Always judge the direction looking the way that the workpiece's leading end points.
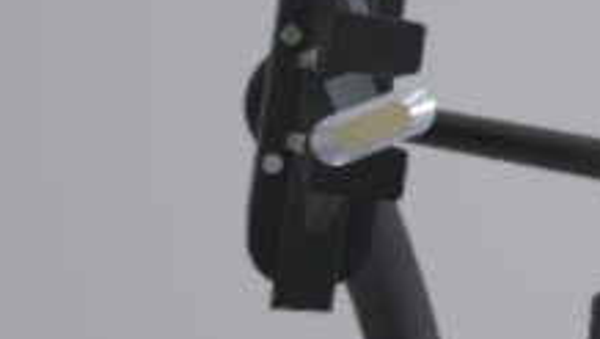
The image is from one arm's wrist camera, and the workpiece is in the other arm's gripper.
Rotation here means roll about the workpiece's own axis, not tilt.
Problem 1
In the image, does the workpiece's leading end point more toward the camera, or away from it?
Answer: Toward
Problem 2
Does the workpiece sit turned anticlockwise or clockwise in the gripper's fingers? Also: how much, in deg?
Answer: Clockwise, 30°
